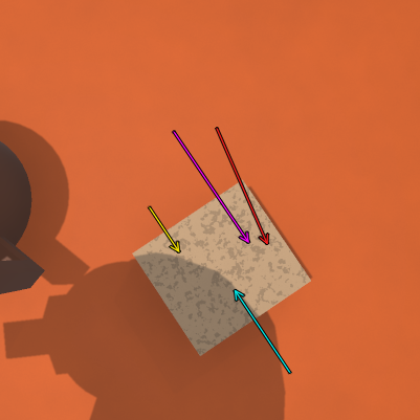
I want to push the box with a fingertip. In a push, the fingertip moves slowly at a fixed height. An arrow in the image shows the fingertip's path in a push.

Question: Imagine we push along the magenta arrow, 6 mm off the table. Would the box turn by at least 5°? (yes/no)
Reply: yes
